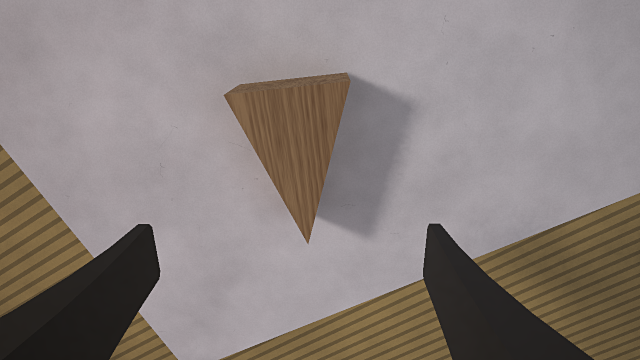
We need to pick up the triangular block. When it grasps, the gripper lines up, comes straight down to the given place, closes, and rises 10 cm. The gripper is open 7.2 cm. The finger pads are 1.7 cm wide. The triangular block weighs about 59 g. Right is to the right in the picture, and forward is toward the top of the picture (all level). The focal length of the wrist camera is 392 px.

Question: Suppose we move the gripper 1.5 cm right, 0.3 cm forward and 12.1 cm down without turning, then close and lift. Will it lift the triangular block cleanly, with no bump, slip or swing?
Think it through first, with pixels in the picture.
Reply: Open fingertips: [271, 129] and [402, 128]
Their height above the table: 1.5 cm
Way in: a finger hits the triangular block at [262, 153].
Answer: No.
